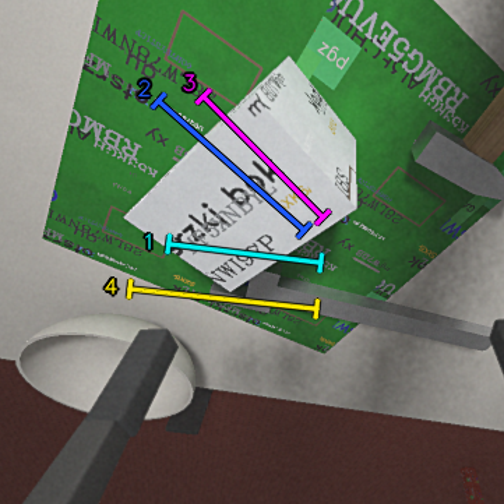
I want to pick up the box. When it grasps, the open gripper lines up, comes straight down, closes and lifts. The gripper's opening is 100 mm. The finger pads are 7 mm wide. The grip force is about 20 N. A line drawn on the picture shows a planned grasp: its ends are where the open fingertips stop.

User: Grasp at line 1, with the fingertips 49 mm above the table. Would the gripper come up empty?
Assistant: Yes
